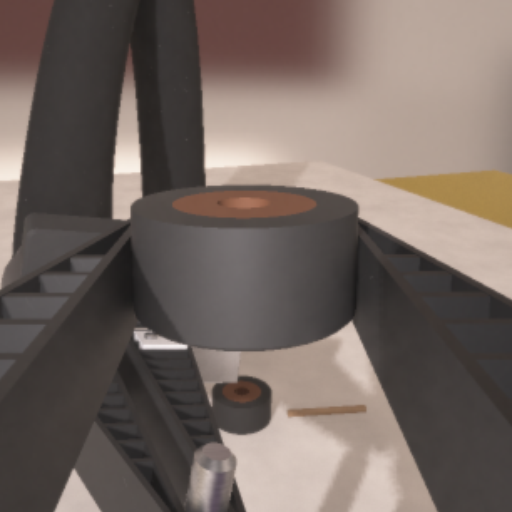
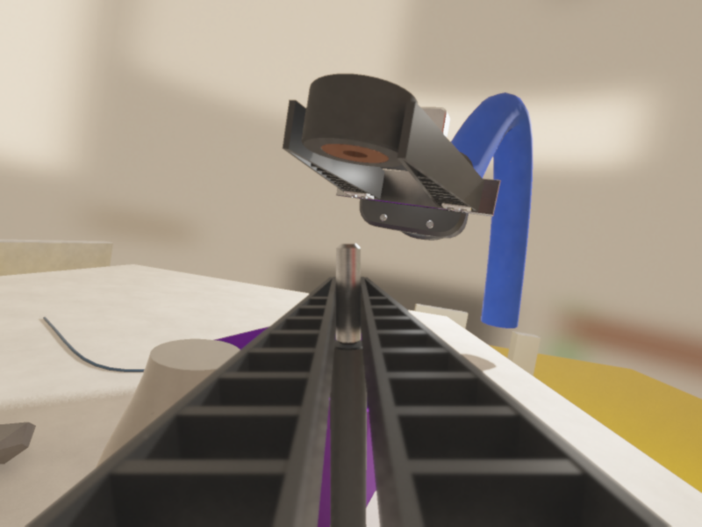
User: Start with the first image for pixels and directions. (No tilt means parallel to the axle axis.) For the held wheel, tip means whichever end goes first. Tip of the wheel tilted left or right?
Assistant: Right
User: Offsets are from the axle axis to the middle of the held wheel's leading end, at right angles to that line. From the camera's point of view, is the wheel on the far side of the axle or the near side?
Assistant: The near side
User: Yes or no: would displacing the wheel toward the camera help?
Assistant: No
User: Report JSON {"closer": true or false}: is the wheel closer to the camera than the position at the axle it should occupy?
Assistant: {"closer": true}
